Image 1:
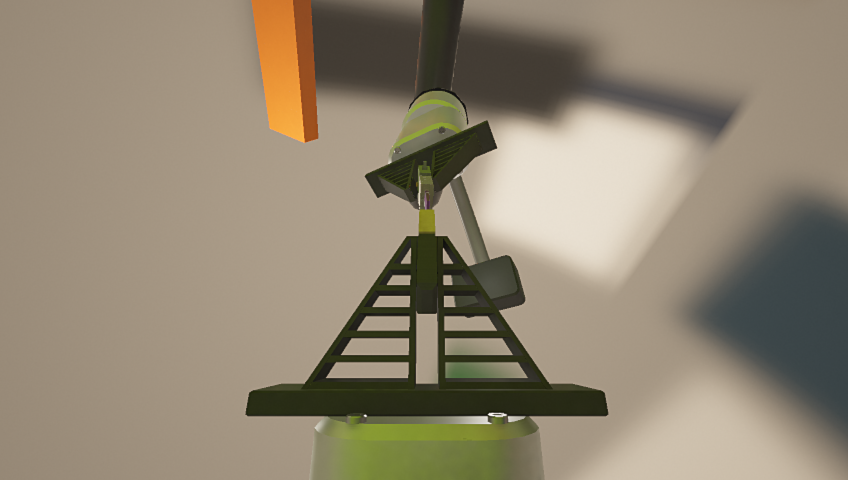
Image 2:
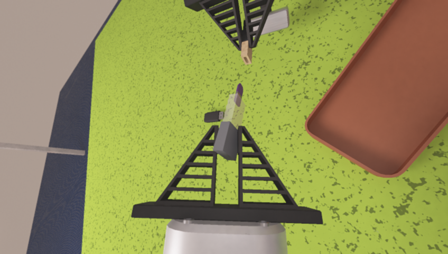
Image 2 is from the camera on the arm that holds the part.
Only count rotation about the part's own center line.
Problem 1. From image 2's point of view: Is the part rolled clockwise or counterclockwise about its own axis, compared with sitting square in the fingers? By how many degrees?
27° counterclockwise
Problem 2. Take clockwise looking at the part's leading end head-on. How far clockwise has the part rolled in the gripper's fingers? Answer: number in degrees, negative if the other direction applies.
+27
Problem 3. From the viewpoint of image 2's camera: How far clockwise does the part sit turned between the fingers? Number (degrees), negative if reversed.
-27
